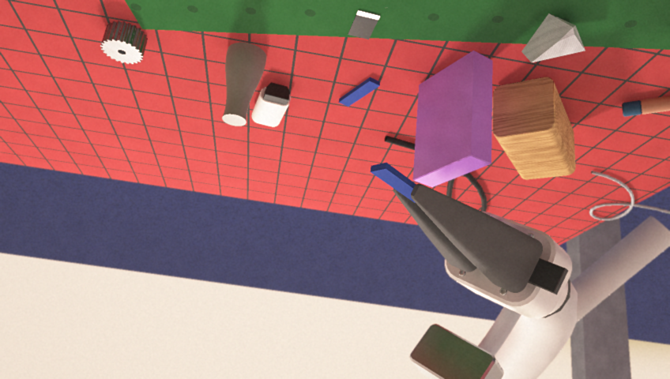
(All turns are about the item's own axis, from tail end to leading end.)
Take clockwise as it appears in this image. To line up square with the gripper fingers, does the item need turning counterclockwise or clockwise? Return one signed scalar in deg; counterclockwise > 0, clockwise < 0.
-26
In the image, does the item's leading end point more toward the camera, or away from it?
toward
